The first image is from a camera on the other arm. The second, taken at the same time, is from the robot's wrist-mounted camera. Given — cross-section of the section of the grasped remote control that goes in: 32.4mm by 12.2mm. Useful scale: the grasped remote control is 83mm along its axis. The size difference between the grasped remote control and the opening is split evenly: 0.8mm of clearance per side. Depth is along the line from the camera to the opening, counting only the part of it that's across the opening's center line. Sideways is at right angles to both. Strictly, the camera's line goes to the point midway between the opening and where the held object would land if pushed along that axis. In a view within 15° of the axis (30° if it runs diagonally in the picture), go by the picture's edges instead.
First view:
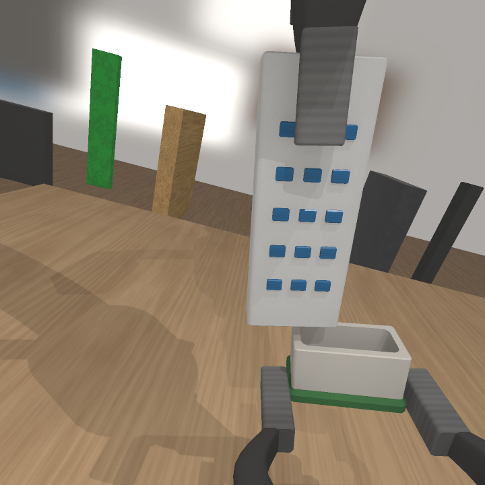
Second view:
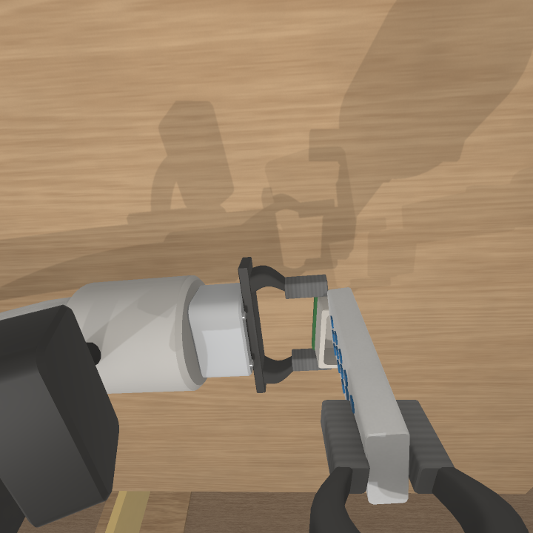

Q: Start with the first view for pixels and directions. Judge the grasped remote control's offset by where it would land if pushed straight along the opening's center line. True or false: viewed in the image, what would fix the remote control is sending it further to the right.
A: True
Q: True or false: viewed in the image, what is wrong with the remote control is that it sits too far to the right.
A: False
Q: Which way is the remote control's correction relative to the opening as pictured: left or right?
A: Right
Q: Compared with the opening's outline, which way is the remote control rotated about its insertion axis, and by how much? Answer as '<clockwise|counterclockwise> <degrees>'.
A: counterclockwise 9
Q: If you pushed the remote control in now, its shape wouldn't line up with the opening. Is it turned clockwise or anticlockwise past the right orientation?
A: It's turned anticlockwise past it.
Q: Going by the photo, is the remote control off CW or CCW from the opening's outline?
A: It's off 9° CCW.
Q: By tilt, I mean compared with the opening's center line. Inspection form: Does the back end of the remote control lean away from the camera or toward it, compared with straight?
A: The back end leans 2° toward the camera.
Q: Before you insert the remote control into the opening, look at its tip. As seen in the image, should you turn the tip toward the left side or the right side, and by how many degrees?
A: The right side, 3 degrees
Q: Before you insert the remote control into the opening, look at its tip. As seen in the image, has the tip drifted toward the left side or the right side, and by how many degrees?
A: The left side, 3 degrees
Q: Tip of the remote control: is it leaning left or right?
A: Left.
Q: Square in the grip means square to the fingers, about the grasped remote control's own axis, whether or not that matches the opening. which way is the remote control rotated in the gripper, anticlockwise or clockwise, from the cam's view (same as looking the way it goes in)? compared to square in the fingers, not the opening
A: anticlockwise
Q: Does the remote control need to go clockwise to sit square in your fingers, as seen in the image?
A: Yes
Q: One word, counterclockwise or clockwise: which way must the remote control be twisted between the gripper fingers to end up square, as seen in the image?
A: clockwise
